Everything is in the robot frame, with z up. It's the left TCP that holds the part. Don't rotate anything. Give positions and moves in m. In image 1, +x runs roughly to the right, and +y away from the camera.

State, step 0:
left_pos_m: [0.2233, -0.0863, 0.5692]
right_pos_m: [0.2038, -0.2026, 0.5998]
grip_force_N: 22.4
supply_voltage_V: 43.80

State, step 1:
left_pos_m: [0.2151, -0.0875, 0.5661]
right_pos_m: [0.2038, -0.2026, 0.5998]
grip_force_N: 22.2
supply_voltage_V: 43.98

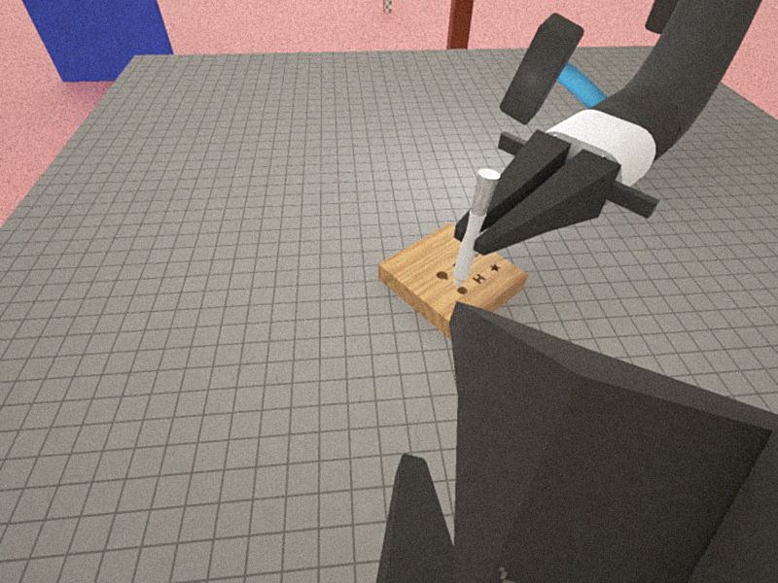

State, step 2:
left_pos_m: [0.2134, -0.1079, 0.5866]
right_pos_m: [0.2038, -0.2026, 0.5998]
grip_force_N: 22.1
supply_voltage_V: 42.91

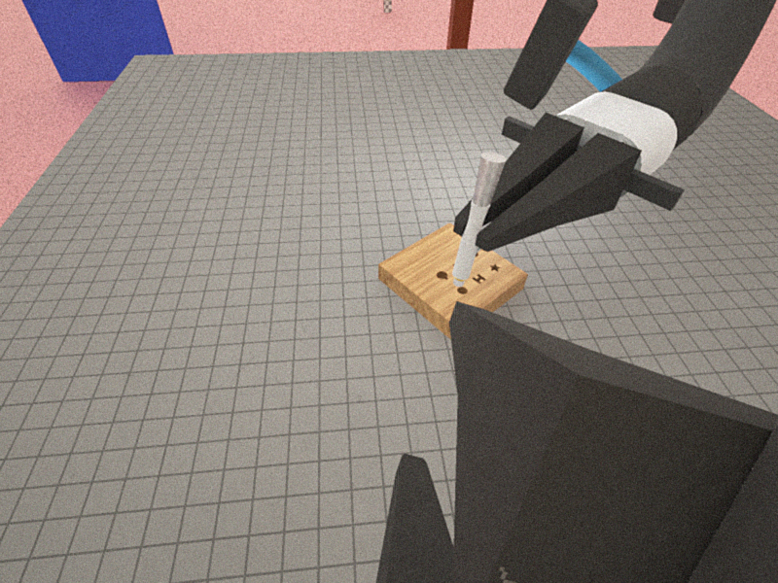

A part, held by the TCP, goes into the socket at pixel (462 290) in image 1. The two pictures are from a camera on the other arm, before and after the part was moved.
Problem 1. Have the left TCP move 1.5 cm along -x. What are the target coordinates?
[0.1984, -0.1079, 0.5866]
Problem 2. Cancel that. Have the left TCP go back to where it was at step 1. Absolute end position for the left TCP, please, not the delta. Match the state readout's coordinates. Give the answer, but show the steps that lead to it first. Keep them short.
Now at [0.2134, -0.1079, 0.5866]
Move by [0.0017, 0.0204, -0.0205]
x: 0.2134 + 0.0017 = 0.2151
y: -0.1079 + 0.0204 = -0.0875
z: 0.5866 - 0.0205 = 0.5661
Answer: [0.2151, -0.0875, 0.5661]
